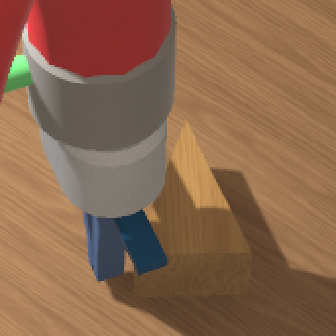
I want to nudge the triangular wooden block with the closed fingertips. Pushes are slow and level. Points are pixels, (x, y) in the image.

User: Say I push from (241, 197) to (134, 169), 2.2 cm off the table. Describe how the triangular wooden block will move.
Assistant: It slides, and turns counterclockwise by about 40° (seen from above).
